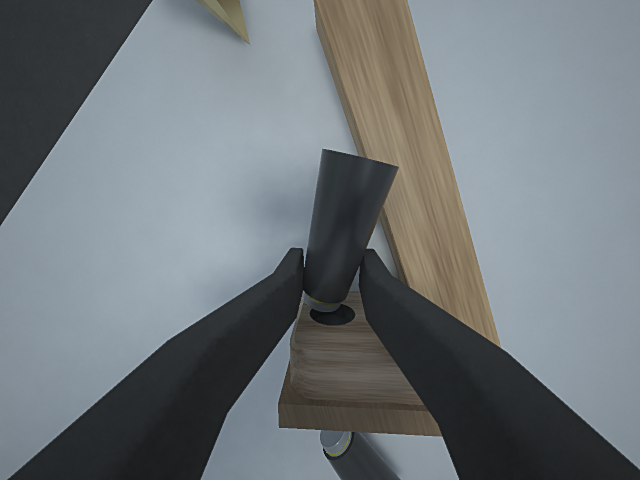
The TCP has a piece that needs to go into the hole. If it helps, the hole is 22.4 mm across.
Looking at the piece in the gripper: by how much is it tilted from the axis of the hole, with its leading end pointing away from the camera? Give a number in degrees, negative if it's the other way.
9
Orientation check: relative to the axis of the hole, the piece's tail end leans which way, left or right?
Right
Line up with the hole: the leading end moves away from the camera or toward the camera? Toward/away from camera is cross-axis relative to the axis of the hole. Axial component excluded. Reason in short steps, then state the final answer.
Leading end at x=321, y=299, hole at x=332, y=313
Gap along the axis ≈ 3.6 mm
Pushed straight in, it lands at x=321, y=306
Its miss has a component of 6.4 px away from the camera
Scale that way ≈ 0.97 px/mm
Offset = 6.4 / 0.97 = 6.6 mm
Final answer: Toward
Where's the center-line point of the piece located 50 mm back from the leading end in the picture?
x=346, y=206
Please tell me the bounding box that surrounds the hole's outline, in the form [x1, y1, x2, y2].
[309, 302, 355, 325]
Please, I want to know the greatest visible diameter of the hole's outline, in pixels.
46 px
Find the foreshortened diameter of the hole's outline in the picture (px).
23 px
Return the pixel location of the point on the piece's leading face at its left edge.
x=303, y=296
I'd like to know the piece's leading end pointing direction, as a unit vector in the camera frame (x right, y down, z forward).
[-0.22, 0.91, 0.34]
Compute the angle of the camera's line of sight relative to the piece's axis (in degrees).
56 deg
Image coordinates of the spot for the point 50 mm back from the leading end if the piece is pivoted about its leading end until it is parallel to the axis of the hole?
x=321, y=201
